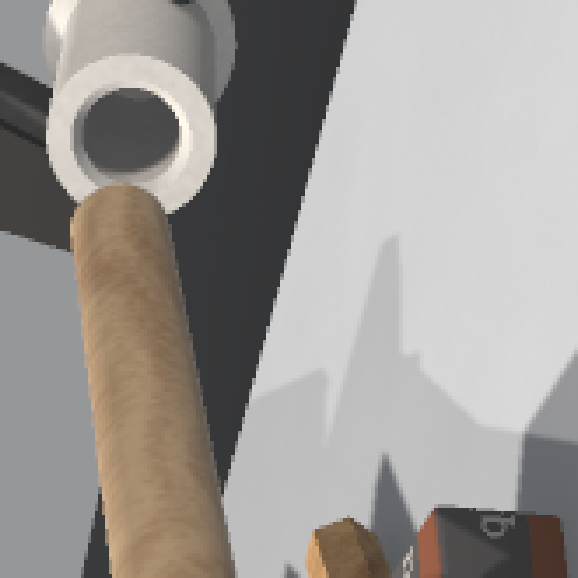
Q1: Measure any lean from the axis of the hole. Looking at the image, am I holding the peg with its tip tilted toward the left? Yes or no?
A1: Yes
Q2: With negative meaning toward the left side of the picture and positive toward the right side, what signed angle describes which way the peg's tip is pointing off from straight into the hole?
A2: -6.8°
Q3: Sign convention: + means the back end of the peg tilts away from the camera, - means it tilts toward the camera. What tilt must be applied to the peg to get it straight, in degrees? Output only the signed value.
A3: -6.2
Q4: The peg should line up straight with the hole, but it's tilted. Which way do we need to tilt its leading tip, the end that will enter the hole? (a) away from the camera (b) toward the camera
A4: a
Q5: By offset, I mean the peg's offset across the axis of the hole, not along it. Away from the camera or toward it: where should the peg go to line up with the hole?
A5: Toward it
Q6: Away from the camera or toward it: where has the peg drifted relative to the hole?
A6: Away from it
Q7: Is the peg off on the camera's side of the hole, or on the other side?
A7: the other side
